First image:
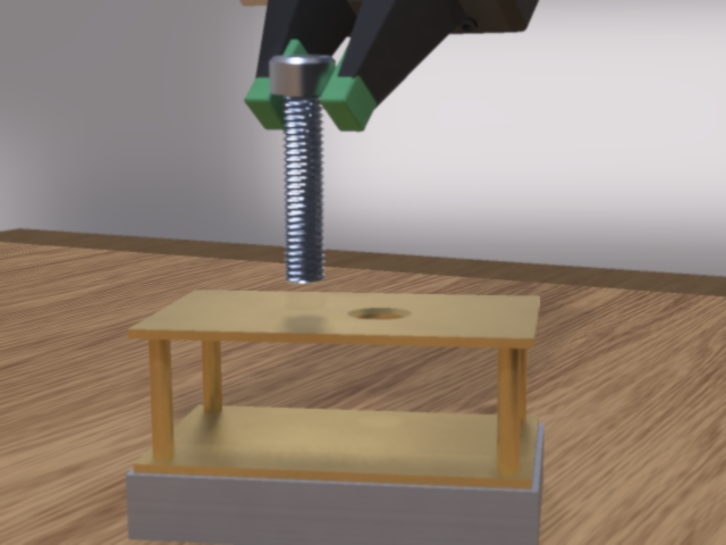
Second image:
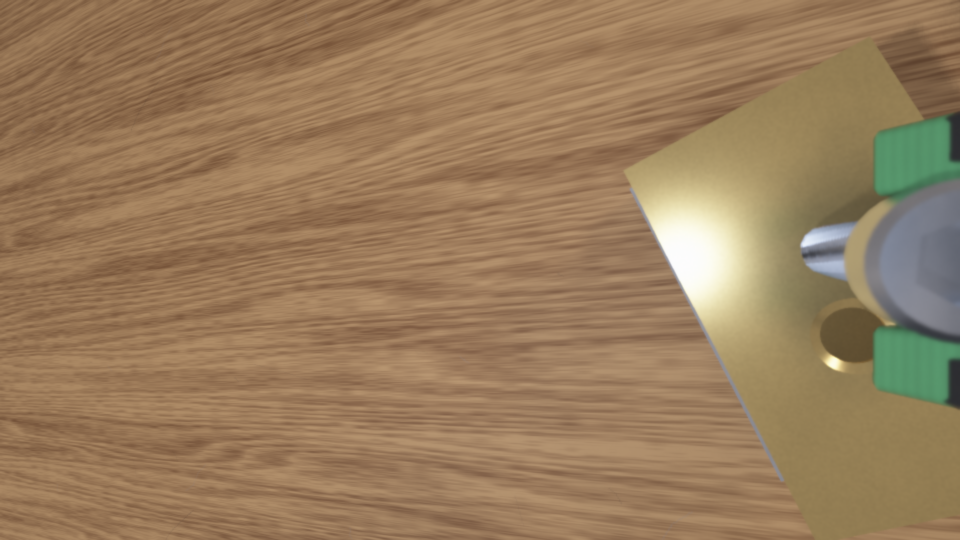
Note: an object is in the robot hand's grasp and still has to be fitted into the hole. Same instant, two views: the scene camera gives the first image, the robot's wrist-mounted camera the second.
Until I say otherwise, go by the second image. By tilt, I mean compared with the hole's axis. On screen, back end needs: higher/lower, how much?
Higher, 3°
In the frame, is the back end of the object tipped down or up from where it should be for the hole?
down
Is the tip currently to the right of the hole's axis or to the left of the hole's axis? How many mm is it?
6.2 mm left
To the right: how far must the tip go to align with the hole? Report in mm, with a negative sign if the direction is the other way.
6.2
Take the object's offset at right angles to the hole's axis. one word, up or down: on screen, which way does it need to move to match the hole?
down
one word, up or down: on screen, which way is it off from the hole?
up
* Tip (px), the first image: (304, 280)
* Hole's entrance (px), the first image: (379, 313)
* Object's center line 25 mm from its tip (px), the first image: (303, 177)
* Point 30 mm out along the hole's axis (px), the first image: (378, 187)
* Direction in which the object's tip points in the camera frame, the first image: [0.00, 0.98, 0.22]
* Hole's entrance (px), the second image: (855, 336)
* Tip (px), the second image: (830, 249)
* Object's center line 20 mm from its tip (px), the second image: (861, 252)
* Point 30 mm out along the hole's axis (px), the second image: (928, 367)
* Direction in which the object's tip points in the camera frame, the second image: [0.43, -0.06, 0.90]
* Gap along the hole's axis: 7.3 mm
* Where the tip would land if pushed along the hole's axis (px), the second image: (819, 250)
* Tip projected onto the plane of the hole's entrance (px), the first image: (305, 310)
